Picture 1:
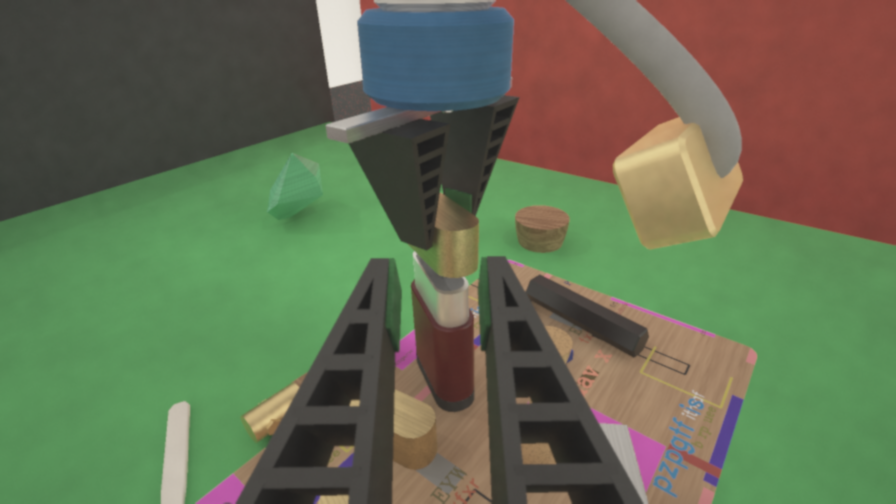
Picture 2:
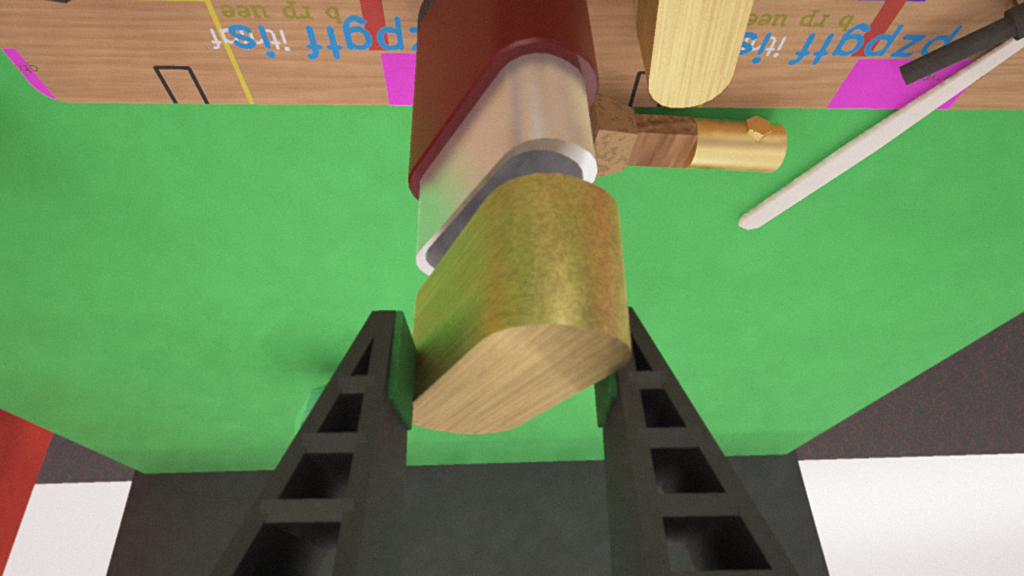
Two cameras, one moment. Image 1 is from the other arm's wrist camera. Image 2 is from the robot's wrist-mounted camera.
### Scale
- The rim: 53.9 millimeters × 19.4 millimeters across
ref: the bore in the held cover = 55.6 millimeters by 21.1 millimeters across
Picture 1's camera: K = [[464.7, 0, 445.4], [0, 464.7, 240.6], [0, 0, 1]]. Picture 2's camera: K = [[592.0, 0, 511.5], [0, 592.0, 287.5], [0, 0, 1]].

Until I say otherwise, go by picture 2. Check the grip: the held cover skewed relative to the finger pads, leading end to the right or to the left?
right
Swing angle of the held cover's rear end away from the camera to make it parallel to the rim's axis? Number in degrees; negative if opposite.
-1
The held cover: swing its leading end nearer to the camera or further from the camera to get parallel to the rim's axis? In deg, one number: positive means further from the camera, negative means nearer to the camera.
+1
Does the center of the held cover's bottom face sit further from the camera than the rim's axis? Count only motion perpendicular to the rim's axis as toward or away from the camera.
no
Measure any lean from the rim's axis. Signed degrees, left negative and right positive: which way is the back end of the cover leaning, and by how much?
-3°
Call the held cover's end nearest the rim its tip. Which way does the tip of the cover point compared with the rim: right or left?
Right
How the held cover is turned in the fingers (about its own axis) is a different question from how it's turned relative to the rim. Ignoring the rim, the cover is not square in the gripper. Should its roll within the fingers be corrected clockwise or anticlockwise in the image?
Anticlockwise
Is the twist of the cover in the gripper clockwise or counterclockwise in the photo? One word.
clockwise
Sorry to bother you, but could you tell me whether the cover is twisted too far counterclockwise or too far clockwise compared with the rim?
Counterclockwise
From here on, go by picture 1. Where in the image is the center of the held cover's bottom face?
[440, 252]
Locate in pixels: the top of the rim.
[439, 268]
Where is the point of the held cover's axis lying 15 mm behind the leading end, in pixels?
[439, 228]
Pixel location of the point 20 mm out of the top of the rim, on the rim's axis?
[437, 238]
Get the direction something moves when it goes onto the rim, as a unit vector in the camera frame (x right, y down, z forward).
[0.03, 0.87, 0.50]
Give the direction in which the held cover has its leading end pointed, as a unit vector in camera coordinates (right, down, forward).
[0.01, 0.89, 0.45]
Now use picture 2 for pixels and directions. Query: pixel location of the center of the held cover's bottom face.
[505, 263]
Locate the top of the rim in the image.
[497, 222]
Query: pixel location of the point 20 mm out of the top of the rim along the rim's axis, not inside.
[500, 305]
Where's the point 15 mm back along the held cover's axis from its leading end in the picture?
[503, 331]
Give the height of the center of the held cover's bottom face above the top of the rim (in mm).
12 mm
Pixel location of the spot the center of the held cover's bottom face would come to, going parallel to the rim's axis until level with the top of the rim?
[503, 216]
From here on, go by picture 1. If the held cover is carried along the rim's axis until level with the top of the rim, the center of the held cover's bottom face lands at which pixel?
[440, 270]
